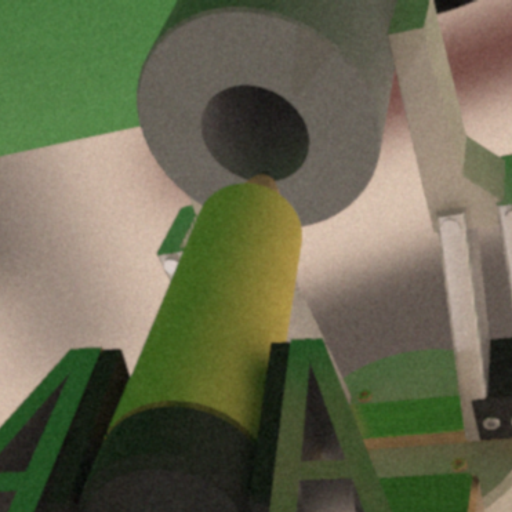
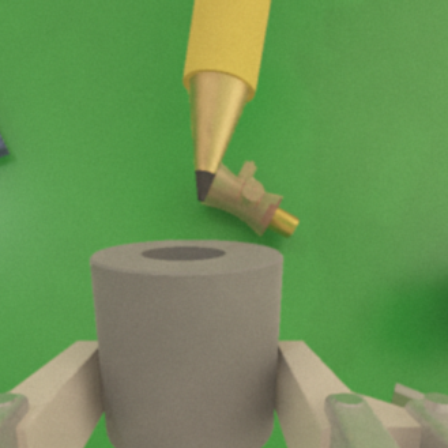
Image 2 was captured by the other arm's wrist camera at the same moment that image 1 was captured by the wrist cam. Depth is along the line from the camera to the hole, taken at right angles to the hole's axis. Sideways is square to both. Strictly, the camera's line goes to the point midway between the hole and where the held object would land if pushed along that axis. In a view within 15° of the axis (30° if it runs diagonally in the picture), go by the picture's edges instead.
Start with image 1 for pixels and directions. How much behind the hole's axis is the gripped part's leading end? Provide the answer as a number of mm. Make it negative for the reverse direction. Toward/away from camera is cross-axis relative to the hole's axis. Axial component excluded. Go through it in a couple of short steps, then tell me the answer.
Image 1: leading end at (266, 175), hole at (255, 136)
Image 2: leading end at (200, 200), hole at (183, 252)
Let g be the gap along the axis, d the offset away from image 1's camera, and s the offset to the right in image 1
s ≈ 4.1 mm
In image 1 it looks 5.6 mm out along the axis: 0.58 g + 0.82 d - 0.02 s = 5.6
In image 2 it looks 12.2 mm out along the axis: 0.99 g - 0.13 d - 0.11 s = 12.2
Solving: g = 12.5 mm, d = -1.9 mm
So: -1.9
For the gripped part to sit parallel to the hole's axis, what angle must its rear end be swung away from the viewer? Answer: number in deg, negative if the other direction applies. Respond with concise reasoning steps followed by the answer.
If it were straight, the gripped part would be seen about 37° from end-on
It's seen about 22° from end-on
Its rear end leans 37 - 22 = 15° toward the viewer, so its leading end points away from the viewer
So: 15
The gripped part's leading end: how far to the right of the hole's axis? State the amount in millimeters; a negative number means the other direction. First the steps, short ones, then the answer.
Leading end at (266, 175), hole at (255, 136)
Gap along the axis ≈ 12.6 mm
Pushed straight in, it lands at (278, 136)
Its miss has a component of 22.0 px to the right
Scale that way ≈ 5.35 px/mm
Offset = 22.0 / 5.35 = 4.1 mm
So: 4.1
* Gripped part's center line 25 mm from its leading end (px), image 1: (250, 232)
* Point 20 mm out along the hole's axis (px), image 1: (233, 199)
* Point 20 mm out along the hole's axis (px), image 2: (181, 167)
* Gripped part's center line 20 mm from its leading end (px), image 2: (214, 113)
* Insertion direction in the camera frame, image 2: [0.00, 0.95, 0.31]
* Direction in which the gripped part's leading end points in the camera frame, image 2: [-0.16, 0.98, 0.10]
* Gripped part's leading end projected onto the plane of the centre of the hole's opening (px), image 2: (201, 253)
